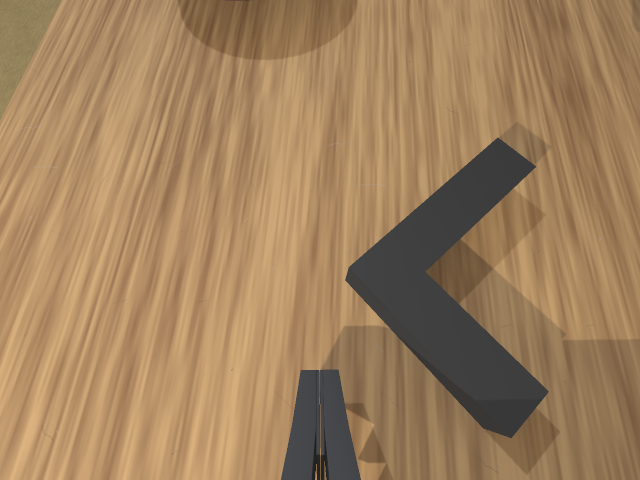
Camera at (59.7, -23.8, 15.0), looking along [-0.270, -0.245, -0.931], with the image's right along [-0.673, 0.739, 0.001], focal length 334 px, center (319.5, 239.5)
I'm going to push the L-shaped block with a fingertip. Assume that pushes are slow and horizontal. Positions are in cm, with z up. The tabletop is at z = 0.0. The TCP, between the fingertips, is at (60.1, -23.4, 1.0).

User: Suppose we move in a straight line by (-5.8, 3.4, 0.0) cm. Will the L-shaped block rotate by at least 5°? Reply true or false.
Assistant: true

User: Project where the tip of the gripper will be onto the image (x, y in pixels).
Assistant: (477, 332)

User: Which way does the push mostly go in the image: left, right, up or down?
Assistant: right

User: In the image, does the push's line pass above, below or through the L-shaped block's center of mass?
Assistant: Below it
